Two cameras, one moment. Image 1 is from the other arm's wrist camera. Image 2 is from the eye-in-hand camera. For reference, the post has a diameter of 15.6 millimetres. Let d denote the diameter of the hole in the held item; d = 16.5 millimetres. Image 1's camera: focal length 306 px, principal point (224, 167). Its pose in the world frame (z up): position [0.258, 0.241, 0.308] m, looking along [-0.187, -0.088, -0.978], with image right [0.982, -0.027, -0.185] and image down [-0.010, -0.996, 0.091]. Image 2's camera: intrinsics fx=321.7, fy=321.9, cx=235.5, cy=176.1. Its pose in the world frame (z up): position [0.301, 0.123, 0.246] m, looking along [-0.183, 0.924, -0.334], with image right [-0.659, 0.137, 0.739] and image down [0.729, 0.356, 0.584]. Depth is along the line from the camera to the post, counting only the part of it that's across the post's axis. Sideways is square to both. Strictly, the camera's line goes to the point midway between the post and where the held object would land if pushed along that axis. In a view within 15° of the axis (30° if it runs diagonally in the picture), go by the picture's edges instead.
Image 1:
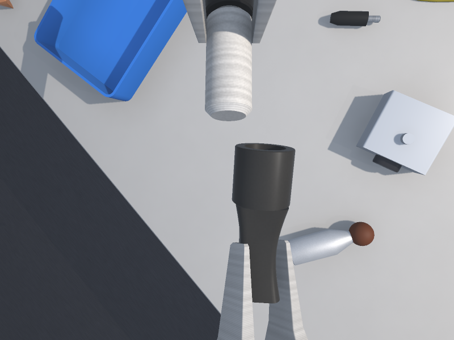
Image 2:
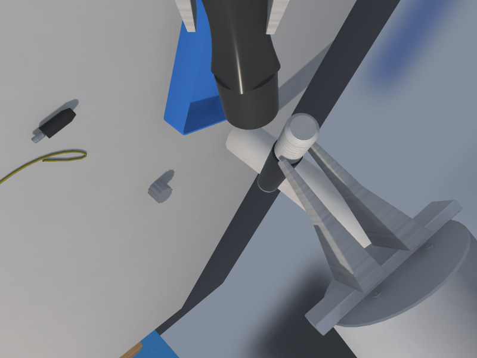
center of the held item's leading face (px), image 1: (265, 146)
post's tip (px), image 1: (228, 116)
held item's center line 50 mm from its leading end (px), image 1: (255, 264)
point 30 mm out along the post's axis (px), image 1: (227, 208)
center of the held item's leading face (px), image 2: (251, 107)
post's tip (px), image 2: (303, 127)
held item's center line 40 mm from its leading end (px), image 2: (238, 22)
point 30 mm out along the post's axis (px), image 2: (323, 96)
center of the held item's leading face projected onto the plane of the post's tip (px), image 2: (250, 113)
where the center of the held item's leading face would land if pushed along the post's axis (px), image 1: (264, 131)

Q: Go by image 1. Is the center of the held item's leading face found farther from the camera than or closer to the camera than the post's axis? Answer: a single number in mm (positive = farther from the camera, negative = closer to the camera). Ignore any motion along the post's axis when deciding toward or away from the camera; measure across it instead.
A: +20.2

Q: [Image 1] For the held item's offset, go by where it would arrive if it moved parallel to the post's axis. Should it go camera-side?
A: Yes.

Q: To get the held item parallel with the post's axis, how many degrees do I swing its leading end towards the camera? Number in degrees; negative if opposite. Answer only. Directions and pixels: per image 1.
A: -19.2

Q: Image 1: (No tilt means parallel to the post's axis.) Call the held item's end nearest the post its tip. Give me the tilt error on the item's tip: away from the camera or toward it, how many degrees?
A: Toward the camera, 19.2°

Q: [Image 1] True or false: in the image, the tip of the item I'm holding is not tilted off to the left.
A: True

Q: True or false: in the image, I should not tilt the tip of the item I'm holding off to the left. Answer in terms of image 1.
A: False
